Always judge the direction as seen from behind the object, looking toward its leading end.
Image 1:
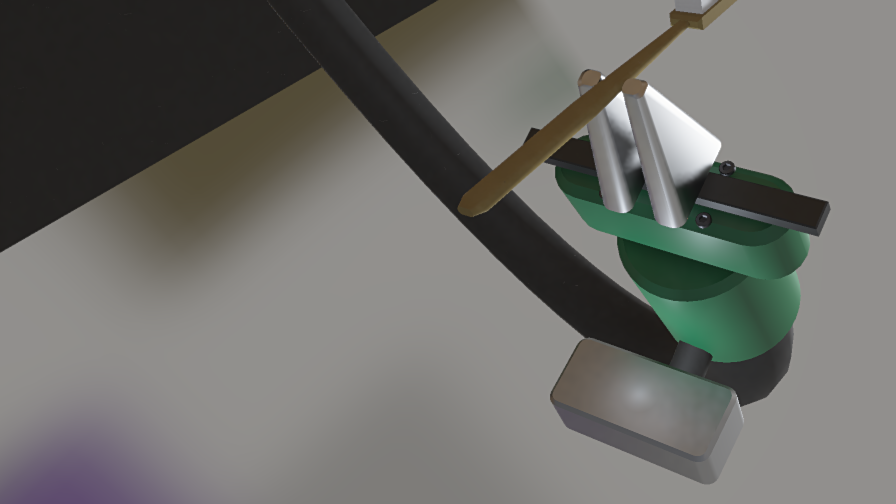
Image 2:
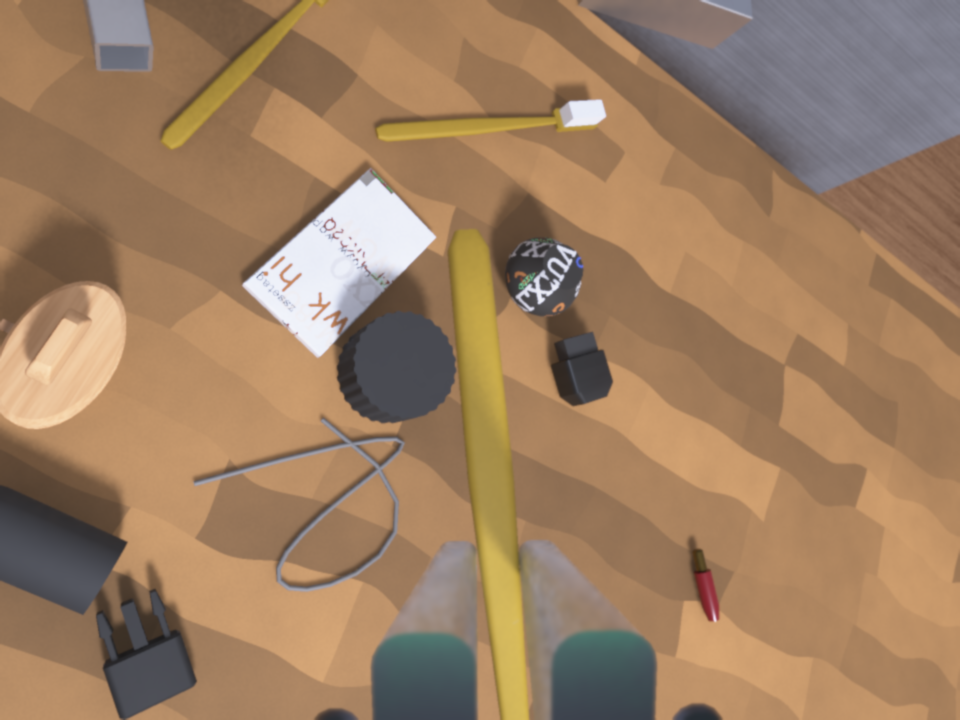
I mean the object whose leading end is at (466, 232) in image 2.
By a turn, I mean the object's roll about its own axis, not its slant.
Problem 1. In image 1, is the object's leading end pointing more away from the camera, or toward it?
toward

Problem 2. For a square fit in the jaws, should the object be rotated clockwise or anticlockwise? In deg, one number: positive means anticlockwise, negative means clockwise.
5

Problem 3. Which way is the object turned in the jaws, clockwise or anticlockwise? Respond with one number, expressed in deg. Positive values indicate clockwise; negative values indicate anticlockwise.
5
